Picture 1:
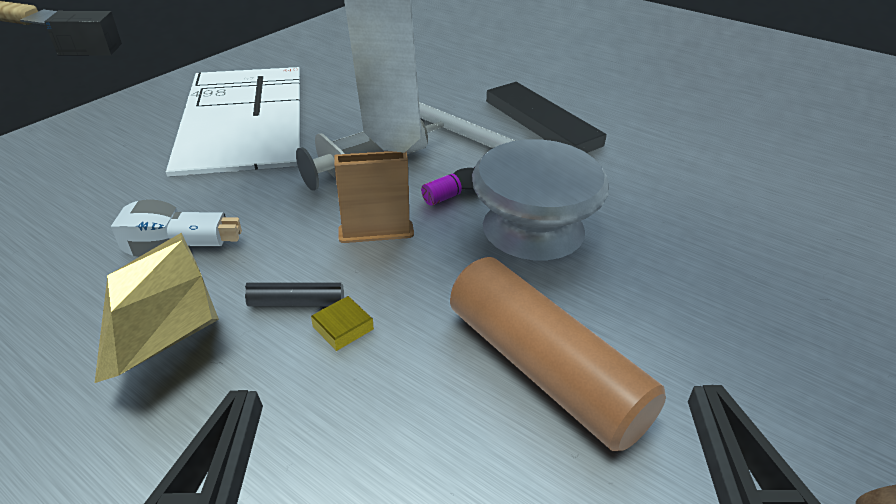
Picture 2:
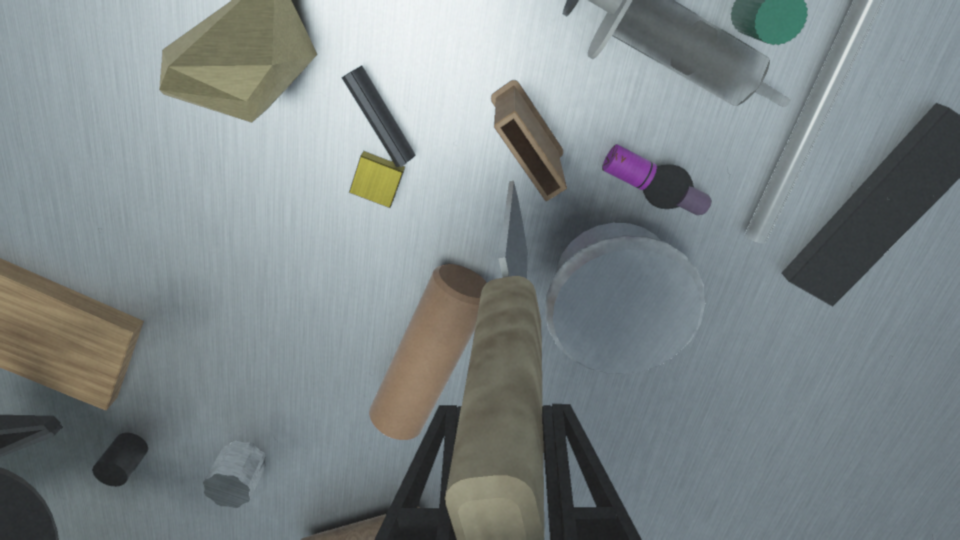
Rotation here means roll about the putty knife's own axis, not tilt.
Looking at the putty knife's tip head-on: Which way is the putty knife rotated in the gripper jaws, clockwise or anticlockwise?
Clockwise
